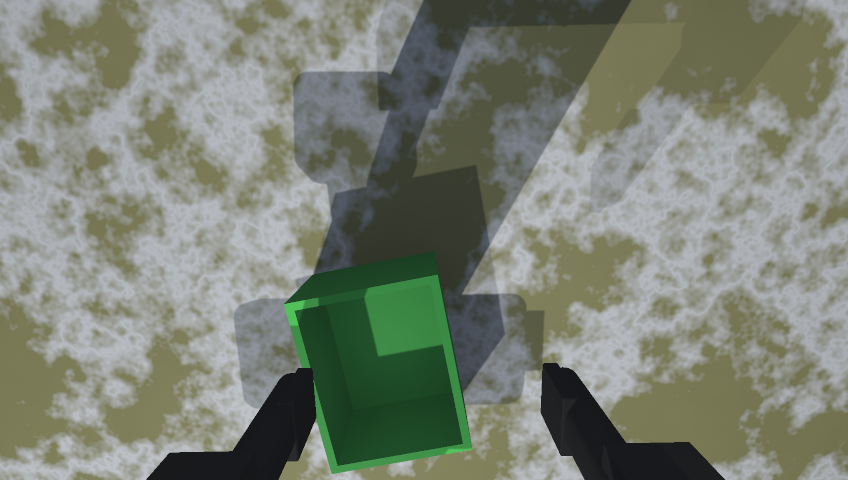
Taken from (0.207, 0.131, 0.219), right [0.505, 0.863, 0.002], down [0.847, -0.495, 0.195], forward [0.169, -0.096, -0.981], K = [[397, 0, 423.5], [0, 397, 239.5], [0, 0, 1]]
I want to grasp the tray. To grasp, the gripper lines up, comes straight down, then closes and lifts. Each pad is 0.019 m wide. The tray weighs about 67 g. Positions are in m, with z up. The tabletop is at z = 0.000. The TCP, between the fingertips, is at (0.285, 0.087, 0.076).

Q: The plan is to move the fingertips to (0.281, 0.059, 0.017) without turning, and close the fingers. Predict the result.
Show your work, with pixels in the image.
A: Open fingertips: (297, 350) and (460, 346)
Their height above the table: 0.017 m
Way in: clear.
The fingers overlap it by 0.031 m from their tips.
Width at the pads: 0.074 m
Once gripped, the pads press on it about 10° from head-on.
Weight: about 67 g
Center of mass: (387, 351), 0.001 m horizontally from the middle of where it's gripped
The pads can hold that.
Answer: It's held firmly, and lifts cleanly.

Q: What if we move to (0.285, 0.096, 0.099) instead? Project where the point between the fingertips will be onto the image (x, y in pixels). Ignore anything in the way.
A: (450, 418)

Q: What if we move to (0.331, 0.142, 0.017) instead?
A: (555, 350)

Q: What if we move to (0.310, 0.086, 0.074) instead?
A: (456, 436)

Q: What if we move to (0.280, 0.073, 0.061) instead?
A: (394, 377)

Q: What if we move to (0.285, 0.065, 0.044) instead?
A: (388, 373)

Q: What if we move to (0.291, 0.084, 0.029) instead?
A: (428, 352)

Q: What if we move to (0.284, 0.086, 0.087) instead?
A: (424, 407)
